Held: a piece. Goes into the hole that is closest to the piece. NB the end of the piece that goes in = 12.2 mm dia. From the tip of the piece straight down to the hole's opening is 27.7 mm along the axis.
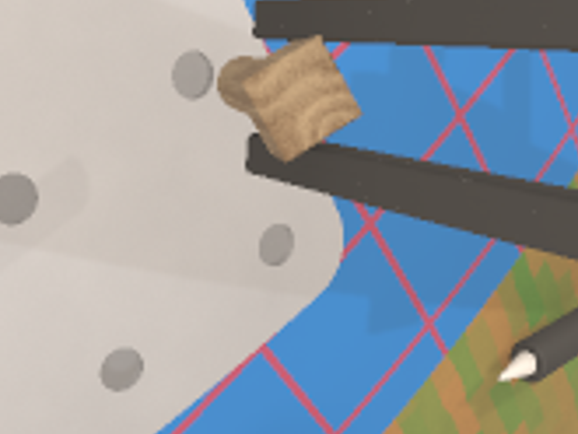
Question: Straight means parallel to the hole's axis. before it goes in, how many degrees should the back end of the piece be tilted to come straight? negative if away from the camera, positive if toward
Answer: -22°
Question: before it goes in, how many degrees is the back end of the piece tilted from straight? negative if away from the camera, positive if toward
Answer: +22°
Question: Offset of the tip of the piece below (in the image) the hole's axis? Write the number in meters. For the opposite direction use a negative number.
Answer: 0.0007
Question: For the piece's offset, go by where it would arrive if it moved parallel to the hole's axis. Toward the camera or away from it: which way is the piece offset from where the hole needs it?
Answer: Toward
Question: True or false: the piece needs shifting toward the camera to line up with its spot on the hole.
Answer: False
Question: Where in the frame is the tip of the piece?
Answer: (244, 83)
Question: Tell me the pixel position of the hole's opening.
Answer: (193, 75)
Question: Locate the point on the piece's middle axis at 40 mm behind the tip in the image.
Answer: (293, 96)
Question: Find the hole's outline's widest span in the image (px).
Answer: 49 px
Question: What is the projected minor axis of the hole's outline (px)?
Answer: 42 px
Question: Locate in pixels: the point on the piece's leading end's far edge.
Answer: (270, 86)
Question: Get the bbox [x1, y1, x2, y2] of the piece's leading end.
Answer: [217, 56, 270, 110]
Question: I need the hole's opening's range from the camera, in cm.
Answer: 20.4 cm
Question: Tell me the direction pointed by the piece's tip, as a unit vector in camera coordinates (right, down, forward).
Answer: [-0.13, -0.07, 0.99]
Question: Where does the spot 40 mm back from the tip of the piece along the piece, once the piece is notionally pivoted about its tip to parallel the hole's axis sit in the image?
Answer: (367, 97)
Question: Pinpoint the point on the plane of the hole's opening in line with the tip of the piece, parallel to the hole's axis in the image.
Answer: (181, 76)
